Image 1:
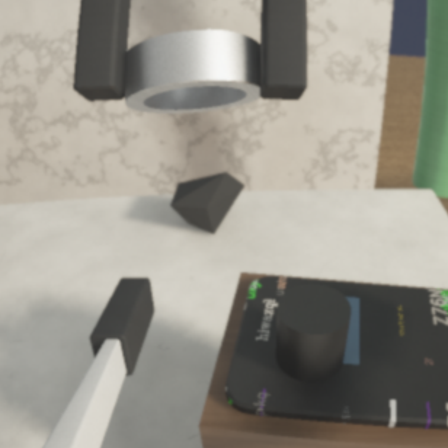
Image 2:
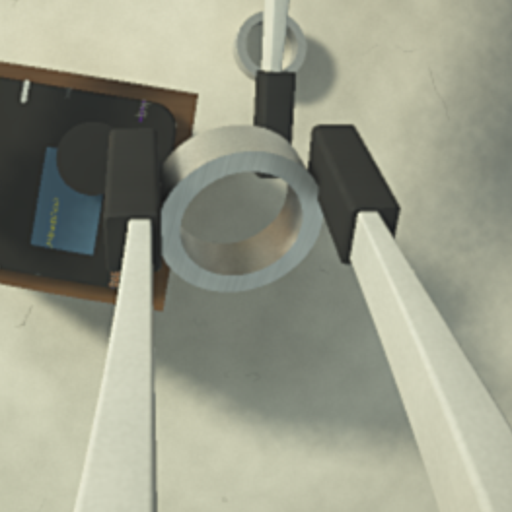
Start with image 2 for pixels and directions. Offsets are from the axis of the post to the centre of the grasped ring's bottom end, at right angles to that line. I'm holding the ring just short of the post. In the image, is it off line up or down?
down
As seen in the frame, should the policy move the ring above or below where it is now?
Above
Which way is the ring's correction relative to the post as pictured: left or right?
Left
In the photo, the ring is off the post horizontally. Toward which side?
The right side
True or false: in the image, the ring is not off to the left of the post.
True
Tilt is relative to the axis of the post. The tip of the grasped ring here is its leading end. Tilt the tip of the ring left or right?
Right
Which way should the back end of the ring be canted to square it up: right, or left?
It should be canted left.
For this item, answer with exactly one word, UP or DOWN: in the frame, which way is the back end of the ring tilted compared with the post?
DOWN
